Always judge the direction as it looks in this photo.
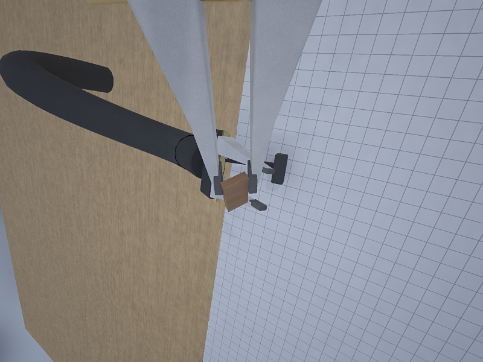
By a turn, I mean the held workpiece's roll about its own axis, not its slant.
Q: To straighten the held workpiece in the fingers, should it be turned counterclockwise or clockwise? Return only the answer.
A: clockwise

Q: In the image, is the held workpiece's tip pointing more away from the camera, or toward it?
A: away
